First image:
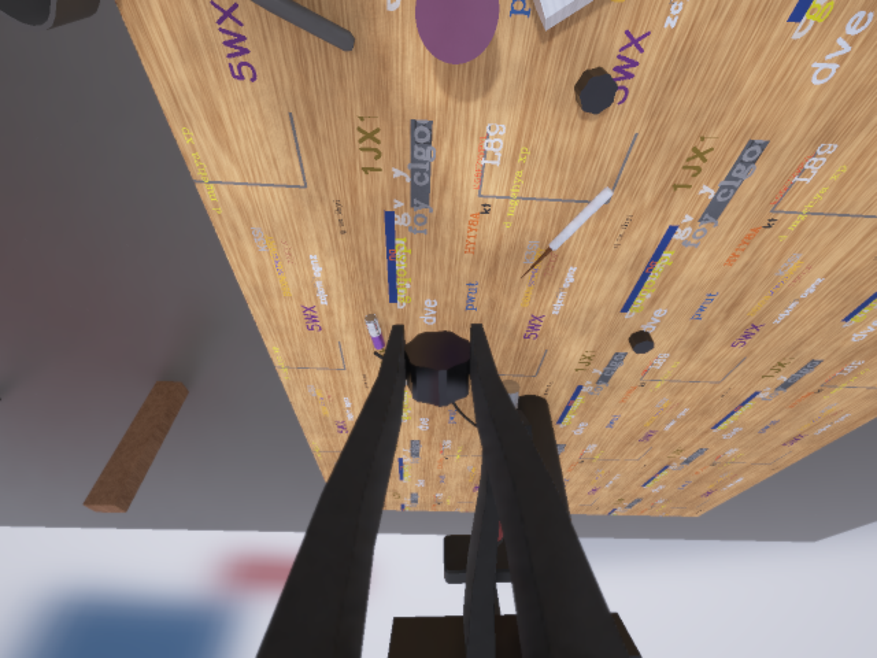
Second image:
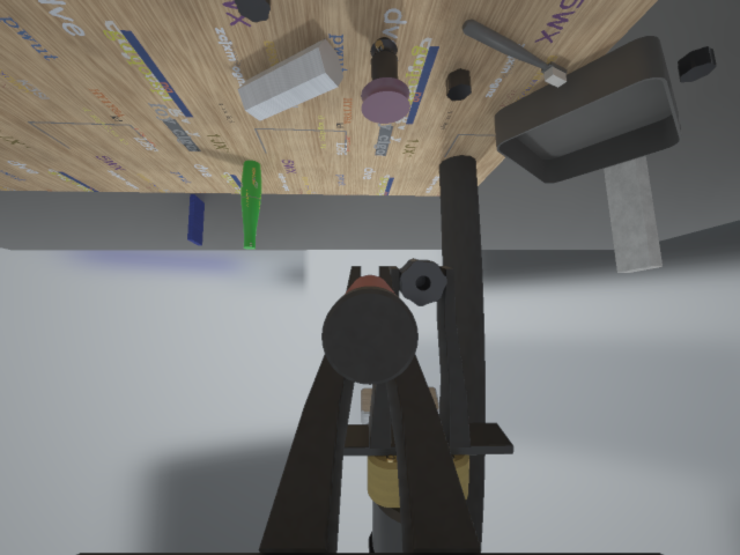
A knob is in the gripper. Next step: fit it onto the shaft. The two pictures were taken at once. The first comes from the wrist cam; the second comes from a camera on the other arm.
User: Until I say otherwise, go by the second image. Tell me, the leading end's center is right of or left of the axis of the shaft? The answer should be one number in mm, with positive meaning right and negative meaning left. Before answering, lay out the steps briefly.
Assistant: Leading end at [423, 283], shaft at [369, 282]
Gap along the axis ≈ 2.9 mm
Pushed straight on, it lands at [424, 283]
Its miss has a component of 54.2 px right
Scale that way ≈ 1.91 px/mm
Offset = 54.2 / 1.91 = 28.4 mm
Final answer: 28.4

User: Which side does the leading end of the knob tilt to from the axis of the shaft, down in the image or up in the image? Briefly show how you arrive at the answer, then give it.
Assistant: Leading end at [423, 283]
10 mm back along its center line: [420, 280]
If it were straight, that would be at [420, 282]
The difference has a component of 1.3 px up in the image
At about 1.77 px/mm, that's 1.3 / 1.77 = 0.7 mm
Its rear end leans asin(0.7 / 10) = 4° that way, so its leading end points down in the image
Final answer: Down

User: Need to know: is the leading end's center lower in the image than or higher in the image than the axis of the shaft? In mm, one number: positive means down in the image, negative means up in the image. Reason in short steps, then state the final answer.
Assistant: Leading end at [423, 283], shaft at [369, 282]
Gap along the axis ≈ 2.9 mm
Pushed straight on, it lands at [424, 283]
Its miss has a component of 1.3 px down in the image
Scale that way ≈ 1.9 px/mm
Offset = 1.3 / 1.9 = 0.7 mm
Final answer: 0.7
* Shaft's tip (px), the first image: [509, 386]
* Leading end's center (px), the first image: [438, 384]
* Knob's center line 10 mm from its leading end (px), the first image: [438, 364]
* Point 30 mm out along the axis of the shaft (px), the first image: [516, 326]
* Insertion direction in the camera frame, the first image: [0.03, 0.80, 0.60]
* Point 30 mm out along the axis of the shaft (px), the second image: [369, 279]
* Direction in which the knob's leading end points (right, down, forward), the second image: [0.02, 0.12, -0.99]
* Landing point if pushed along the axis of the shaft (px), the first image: [438, 389]
